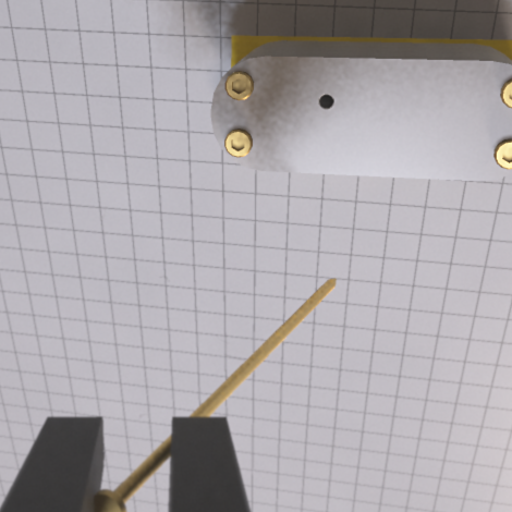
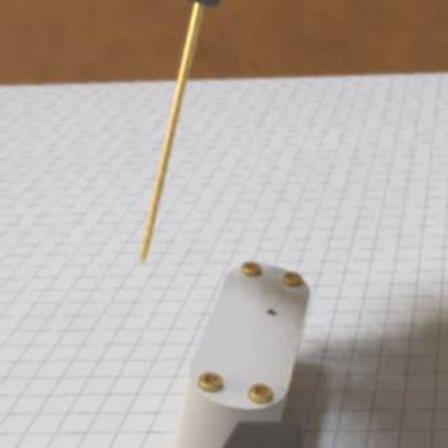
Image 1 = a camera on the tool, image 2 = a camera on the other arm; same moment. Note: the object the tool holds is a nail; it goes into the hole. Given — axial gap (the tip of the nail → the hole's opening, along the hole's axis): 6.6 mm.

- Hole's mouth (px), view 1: (326, 101)
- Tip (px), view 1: (335, 278)
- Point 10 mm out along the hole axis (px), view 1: (323, 111)
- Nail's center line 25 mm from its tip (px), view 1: (286, 328)
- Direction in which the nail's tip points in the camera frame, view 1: [0.46, -0.28, 0.84]
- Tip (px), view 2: (141, 265)
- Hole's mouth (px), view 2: (272, 312)
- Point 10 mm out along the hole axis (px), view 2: (280, 278)
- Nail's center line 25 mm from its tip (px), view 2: (164, 163)
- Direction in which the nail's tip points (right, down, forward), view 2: [-0.26, 0.95, 0.17]
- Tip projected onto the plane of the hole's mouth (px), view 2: (137, 288)
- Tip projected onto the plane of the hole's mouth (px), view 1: (337, 267)
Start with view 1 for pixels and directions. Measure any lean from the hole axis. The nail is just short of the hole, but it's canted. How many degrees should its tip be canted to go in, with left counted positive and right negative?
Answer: +16°
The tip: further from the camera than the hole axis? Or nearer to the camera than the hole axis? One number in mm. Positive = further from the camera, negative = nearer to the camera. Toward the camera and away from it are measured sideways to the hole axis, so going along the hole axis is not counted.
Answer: 31
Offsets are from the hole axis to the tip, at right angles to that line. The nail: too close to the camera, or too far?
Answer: Too far
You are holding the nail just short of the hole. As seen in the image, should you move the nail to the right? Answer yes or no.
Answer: No
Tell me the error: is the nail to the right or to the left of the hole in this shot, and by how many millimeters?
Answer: To the right, 8 millimeters
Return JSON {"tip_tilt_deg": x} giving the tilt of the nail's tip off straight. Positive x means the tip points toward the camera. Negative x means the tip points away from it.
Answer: {"tip_tilt_deg": 2}
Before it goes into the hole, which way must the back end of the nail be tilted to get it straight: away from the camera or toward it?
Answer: The back end must be tilted 2° toward the camera.
